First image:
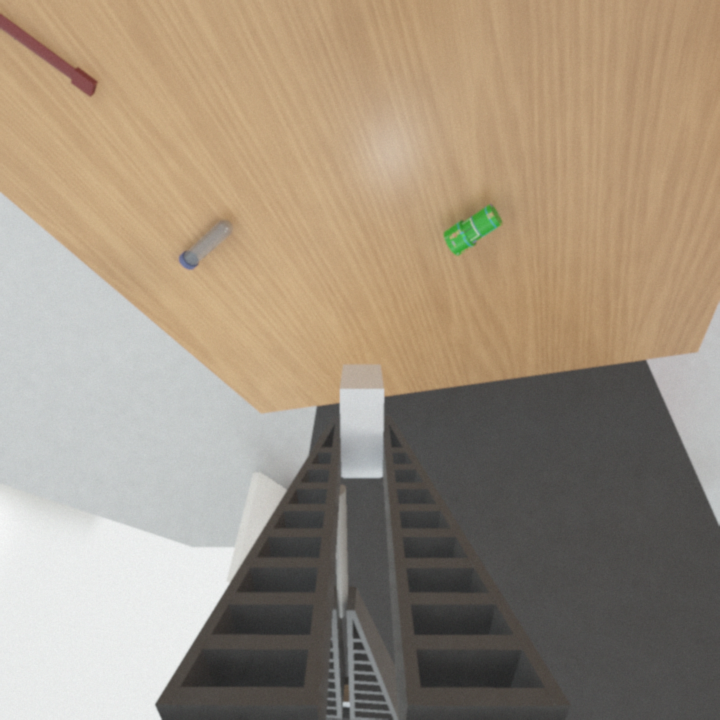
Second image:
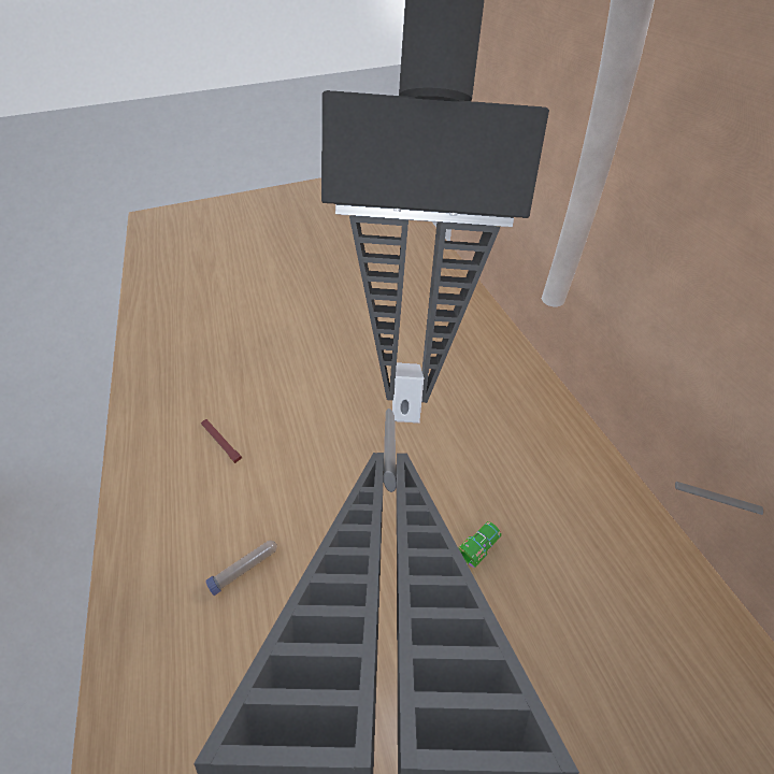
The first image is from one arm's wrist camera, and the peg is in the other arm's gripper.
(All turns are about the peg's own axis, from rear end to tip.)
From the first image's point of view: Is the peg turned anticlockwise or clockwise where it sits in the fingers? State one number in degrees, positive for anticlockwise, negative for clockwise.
-12
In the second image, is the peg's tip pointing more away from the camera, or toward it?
Away
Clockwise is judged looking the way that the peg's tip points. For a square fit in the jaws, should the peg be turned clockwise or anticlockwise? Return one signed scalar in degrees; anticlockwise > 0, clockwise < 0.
-12
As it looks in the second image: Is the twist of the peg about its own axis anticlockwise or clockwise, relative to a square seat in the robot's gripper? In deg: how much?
Anticlockwise, 12°
